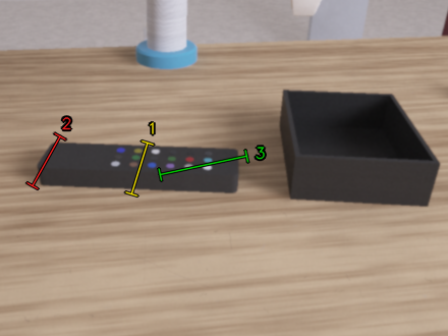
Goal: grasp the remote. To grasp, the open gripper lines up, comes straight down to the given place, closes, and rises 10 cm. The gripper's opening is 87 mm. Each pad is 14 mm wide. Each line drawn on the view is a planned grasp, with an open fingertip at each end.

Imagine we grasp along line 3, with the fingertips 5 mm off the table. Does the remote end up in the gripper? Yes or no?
No
